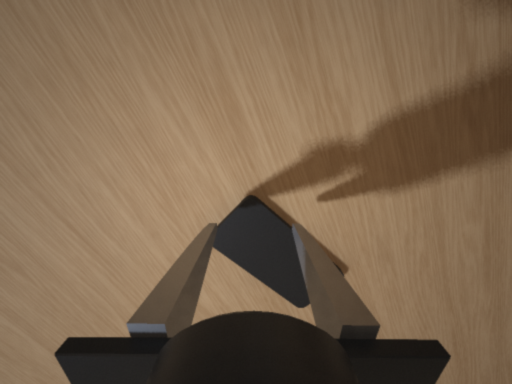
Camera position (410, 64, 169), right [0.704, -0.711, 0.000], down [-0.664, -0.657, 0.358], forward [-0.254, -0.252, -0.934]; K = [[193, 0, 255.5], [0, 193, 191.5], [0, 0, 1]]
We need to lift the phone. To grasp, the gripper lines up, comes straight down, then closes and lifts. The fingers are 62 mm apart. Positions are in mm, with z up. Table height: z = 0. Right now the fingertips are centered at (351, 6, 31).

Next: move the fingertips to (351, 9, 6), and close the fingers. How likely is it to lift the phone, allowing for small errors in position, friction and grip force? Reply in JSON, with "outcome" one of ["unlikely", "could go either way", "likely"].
{"outcome": "unlikely"}

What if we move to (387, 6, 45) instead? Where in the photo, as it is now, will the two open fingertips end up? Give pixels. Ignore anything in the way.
(247, 204) and (335, 205)

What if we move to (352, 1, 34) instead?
(222, 230) and (299, 231)

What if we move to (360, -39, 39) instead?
(263, 257) and (338, 257)
